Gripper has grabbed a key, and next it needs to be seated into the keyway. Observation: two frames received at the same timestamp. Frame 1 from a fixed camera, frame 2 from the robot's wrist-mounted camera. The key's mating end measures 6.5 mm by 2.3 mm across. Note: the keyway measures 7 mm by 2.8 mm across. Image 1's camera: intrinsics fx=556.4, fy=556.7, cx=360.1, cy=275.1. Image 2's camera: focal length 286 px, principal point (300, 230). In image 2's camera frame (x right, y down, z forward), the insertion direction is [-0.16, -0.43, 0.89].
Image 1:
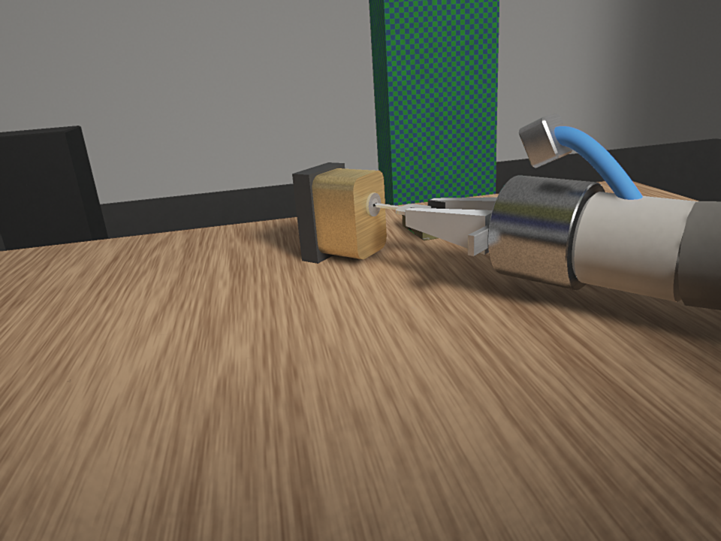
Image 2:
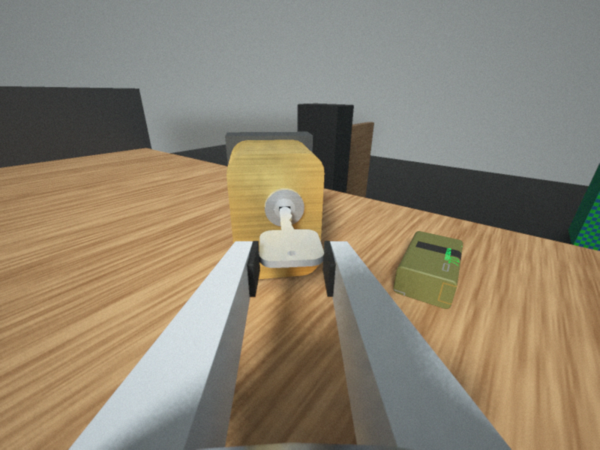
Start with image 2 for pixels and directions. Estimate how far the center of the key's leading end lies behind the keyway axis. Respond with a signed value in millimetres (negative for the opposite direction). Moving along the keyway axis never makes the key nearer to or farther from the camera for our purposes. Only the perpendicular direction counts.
0

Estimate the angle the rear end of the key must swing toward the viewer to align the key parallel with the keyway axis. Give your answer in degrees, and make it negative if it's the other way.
0.1

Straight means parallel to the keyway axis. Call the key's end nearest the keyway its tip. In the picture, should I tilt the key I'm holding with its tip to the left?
Yes

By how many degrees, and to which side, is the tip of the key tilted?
3.5° to the right
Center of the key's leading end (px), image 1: (375, 204)
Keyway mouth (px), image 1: (374, 204)
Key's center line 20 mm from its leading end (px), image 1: (391, 207)
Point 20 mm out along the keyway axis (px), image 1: (392, 206)
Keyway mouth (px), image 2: (284, 208)
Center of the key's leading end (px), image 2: (285, 208)
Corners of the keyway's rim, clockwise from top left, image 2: (278, 206), (290, 206), (290, 210), (278, 211)
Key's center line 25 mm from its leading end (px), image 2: (287, 227)
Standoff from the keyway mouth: 0 mm
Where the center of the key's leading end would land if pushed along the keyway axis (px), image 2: (284, 208)
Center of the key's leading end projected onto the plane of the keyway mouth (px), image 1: (374, 204)

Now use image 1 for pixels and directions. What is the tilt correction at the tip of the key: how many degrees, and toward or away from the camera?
2.9° toward the camera

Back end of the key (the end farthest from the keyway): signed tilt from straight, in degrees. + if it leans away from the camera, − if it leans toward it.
-2.9°
